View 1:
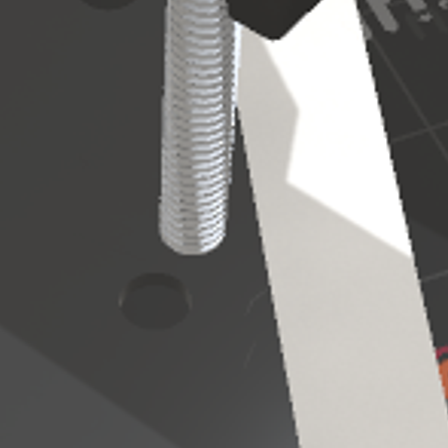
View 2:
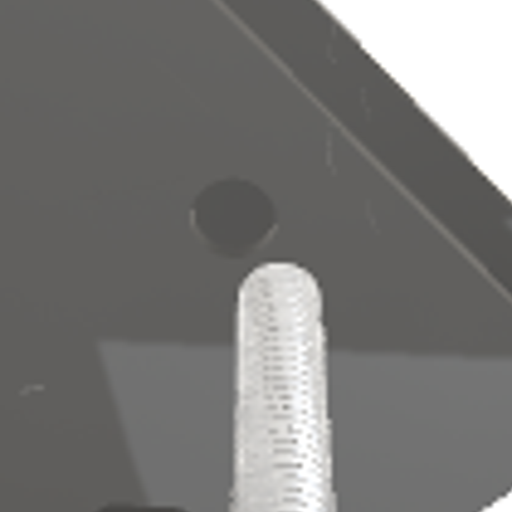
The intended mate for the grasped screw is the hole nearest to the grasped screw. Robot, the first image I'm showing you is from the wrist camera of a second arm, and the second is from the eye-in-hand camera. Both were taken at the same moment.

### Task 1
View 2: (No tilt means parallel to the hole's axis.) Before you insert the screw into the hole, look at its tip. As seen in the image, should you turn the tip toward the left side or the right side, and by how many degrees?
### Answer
The right side, 2 degrees
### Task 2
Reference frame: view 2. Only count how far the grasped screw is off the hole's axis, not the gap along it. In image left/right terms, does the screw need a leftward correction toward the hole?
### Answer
Yes
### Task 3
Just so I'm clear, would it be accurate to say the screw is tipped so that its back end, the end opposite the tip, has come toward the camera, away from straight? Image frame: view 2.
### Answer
No
